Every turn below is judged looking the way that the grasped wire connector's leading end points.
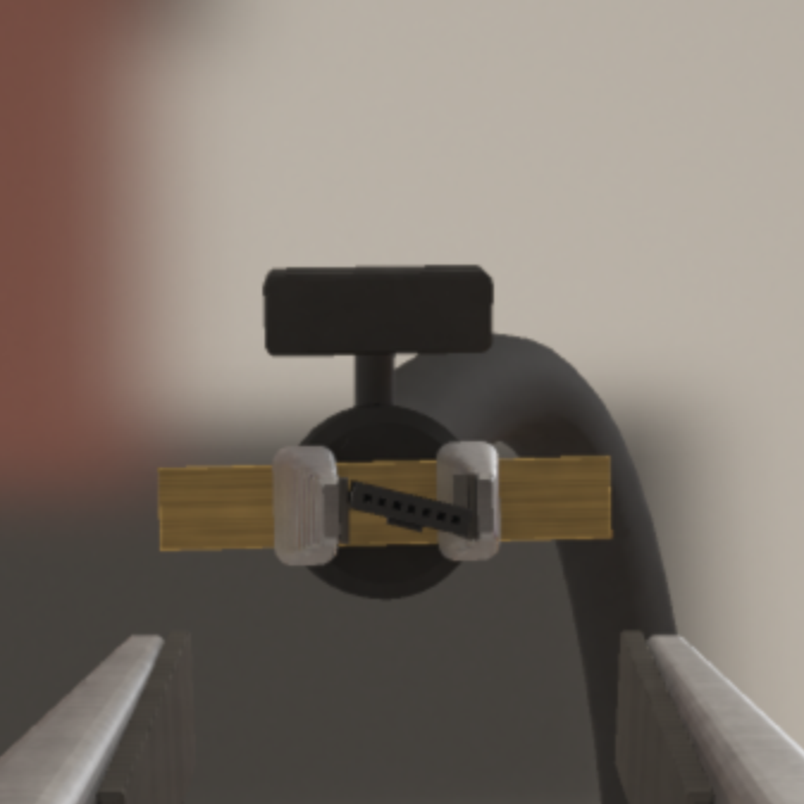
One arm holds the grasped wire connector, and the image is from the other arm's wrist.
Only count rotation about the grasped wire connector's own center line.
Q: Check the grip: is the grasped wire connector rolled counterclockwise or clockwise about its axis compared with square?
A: Counterclockwise
